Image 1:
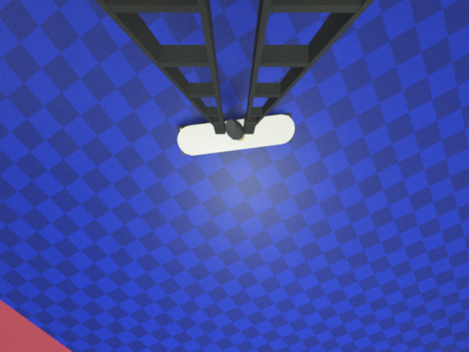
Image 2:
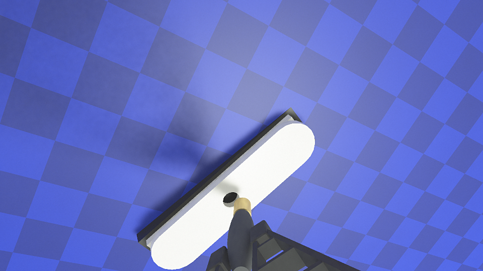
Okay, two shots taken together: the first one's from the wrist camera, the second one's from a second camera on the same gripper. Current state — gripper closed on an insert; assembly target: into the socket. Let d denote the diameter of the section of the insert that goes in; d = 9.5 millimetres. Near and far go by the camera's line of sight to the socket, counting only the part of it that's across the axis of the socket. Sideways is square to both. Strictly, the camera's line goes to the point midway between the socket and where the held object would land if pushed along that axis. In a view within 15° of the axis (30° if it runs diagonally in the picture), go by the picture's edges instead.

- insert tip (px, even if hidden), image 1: [240, 136]
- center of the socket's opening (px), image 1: [235, 135]
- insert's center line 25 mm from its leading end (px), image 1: [236, 132]
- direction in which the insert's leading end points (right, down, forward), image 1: [0.14, -0.07, 0.99]
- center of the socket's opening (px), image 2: [231, 200]
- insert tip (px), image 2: [242, 204]
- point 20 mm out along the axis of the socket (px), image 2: [242, 220]
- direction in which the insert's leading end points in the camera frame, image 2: [0.01, -0.30, 0.95]
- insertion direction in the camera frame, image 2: [-0.32, -0.37, 0.87]
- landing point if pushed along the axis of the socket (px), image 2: [237, 196]
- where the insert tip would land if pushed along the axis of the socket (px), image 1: [239, 135]
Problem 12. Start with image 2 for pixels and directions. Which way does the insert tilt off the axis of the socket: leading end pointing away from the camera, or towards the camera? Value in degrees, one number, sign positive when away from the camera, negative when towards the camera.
13
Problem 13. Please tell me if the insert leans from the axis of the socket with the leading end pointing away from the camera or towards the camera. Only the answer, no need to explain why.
away
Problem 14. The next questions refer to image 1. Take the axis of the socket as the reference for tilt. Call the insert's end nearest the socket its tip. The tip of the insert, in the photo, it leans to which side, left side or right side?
right
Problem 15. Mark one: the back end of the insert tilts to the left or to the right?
left
